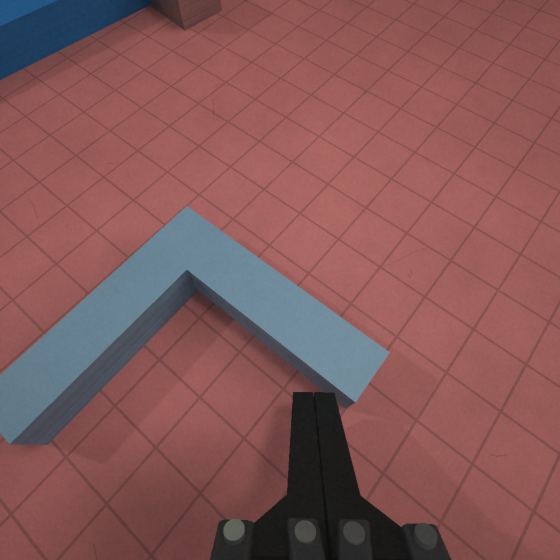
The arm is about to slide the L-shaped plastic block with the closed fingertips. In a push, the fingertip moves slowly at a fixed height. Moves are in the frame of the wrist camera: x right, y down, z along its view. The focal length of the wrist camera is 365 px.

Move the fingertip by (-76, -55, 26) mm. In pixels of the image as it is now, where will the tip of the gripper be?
(124, 257)

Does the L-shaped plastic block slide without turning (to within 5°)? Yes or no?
Yes
